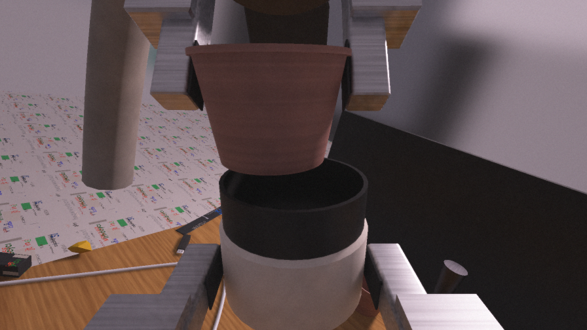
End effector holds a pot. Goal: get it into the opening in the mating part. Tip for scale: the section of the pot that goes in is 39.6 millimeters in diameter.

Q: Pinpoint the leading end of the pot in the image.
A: (272,157)
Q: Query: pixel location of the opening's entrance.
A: (293,176)
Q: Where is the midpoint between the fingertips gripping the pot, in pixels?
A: (270,103)
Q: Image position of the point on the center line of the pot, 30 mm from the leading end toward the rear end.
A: (270,77)
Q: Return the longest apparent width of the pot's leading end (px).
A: 102 px
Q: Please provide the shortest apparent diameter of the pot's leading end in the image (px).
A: 31 px
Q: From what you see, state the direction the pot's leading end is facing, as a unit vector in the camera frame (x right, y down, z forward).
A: [0.00, 0.95, 0.32]
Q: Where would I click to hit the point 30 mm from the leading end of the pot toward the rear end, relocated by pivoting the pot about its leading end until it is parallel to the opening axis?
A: (270,77)
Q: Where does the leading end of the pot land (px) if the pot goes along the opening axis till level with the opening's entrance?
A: (273,171)
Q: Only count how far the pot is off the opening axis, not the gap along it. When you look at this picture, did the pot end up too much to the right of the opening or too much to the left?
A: left
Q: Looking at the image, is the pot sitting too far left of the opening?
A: Yes
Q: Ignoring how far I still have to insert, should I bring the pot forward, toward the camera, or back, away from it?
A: I should bring it forward.
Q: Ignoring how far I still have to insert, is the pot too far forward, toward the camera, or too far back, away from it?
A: It's too far back.
